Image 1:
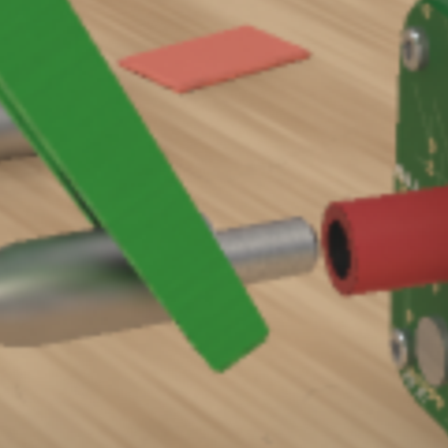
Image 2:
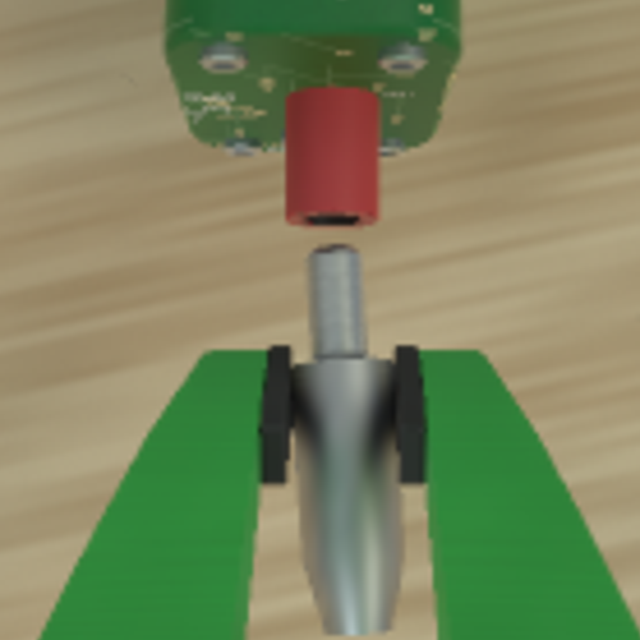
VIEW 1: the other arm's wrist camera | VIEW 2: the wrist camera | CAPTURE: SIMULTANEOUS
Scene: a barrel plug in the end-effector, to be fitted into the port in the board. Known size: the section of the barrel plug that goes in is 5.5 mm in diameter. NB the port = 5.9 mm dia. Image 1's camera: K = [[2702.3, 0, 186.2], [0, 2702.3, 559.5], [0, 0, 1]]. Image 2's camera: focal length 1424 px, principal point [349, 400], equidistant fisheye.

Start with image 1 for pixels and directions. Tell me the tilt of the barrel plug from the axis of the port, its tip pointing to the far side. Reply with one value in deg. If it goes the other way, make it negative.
4
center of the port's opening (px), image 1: [339, 249]
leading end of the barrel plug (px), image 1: [310, 243]
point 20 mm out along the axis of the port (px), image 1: [139, 279]
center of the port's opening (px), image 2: [331, 220]
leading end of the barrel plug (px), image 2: [333, 248]
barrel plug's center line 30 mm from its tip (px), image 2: [354, 567]
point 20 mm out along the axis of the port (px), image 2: [331, 429]
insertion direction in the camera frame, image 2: [0.00, -1.00, 0.07]
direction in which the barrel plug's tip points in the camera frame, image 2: [-0.07, -1.00, 0.07]
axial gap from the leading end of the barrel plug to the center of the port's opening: 3 mm
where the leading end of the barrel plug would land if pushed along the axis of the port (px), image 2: [333, 217]
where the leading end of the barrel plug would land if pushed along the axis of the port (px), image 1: [339, 239]

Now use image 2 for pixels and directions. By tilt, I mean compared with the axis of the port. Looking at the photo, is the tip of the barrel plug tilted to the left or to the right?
To the left.

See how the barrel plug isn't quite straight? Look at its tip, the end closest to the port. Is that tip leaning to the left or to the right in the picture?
Left
